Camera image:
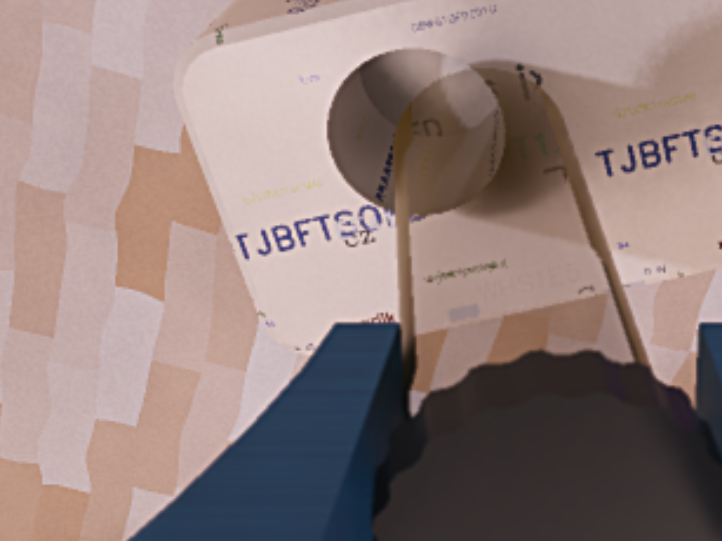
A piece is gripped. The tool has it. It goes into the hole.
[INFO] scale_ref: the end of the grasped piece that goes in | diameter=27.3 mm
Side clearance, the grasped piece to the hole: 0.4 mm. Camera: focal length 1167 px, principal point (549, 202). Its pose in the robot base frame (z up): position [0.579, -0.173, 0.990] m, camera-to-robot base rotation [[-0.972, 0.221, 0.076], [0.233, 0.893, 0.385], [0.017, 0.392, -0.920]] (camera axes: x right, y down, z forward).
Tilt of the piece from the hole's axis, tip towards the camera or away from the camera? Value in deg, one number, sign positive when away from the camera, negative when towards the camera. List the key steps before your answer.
Tip at (481, 147)
50 mm back along its center line: (515, 329)
If it were straight, that would be at (465, 297)
The difference has a component of 24.5 px away from the camera
At about 7.55 px/mm, that's 24.5 / 7.55 = 3.2 mm
Its rear end leans asin(3.2 / 50) = 4° that way, so its tip points towards the camera
So: -4
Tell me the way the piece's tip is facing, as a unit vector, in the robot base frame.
[0.09, -0.11, -0.99]
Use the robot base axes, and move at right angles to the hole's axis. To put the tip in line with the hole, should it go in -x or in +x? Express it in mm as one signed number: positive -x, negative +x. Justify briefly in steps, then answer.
Move right ≈ -10.3 mm, along [-0.91, 0.42, 0.00]
Move away from the camera ≈ 0.9 mm, along [0.42, 0.91, 0.00]
x: -10.3 × -0.91 + 0.9 × 0.42 = 9.8 mm
So: -9.8
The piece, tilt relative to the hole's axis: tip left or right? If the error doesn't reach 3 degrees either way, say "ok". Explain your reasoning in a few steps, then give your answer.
Tip at (481, 147)
50 mm back along its center line: (515, 329)
If it were straight, that would be at (465, 297)
The difference has a component of 56.4 px right
At about 8.52 px/mm, that's 56.4 / 8.52 = 6.6 mm
Its rear end leans asin(6.6 / 50) = 8° that way, so its tip points left
So: left
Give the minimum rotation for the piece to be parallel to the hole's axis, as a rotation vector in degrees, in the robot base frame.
[7, 5, 0]
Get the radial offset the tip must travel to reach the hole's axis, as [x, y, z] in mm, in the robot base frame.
[9.7, -3.5, 0.0]
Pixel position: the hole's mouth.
(416, 134)
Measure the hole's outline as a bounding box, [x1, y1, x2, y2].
[327, 48, 504, 215]
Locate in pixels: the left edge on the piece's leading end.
(402, 137)
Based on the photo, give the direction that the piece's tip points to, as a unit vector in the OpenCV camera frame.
[-0.13, -0.47, 0.87]
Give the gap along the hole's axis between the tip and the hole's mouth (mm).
3.0 mm
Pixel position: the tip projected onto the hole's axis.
(414, 141)
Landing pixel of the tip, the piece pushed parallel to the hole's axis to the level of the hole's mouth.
(481, 141)
